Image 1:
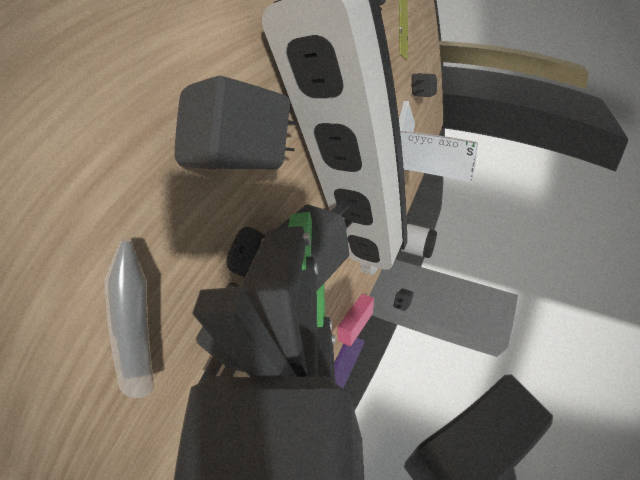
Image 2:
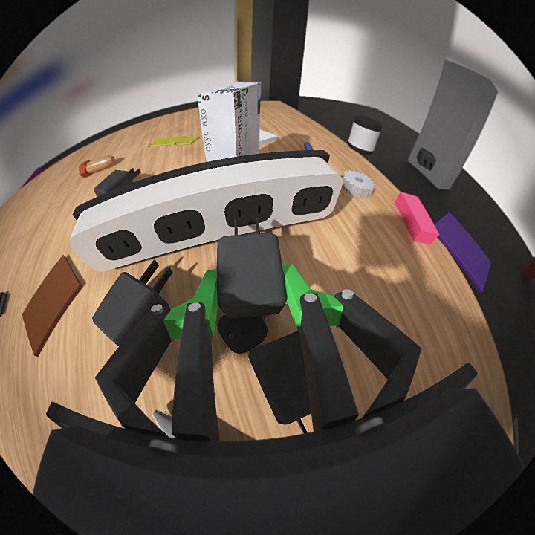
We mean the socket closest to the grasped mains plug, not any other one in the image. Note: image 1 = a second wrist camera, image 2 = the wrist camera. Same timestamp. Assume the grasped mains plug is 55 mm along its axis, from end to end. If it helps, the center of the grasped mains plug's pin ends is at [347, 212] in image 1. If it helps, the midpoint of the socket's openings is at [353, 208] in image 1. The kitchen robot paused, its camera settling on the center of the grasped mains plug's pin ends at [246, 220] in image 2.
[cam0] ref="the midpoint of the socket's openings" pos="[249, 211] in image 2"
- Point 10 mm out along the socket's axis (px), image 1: [346, 219]
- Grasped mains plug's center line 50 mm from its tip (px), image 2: [252, 302]
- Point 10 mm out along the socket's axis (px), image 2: [253, 222]
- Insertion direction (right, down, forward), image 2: [-0.31, -0.81, 0.50]
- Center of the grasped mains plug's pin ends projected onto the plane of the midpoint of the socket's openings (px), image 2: [243, 212]
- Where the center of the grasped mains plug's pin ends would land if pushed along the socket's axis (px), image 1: [352, 203]

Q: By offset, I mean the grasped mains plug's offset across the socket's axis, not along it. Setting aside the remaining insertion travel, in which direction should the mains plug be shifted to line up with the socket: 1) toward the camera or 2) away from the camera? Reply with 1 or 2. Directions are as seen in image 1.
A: 2

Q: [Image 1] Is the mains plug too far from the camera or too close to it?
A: Too close to the camera, by 3.5 mm.

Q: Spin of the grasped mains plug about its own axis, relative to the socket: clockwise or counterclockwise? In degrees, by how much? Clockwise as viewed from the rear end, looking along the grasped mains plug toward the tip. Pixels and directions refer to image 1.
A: Counterclockwise, 1°

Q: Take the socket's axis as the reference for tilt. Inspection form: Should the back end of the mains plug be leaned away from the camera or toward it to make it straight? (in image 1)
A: The back end should be leaned 6° away from the camera.

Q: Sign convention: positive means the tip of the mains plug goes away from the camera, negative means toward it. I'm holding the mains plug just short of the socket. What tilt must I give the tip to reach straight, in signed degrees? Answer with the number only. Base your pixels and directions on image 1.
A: -6

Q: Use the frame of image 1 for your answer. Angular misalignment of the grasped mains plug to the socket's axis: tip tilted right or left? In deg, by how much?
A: Right, 12°

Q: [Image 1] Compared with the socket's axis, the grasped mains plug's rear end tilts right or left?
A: Left

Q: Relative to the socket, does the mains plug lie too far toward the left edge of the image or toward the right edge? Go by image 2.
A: It lies too far toward the left edge.

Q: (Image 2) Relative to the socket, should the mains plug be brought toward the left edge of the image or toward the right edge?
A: It should be brought toward the right edge.
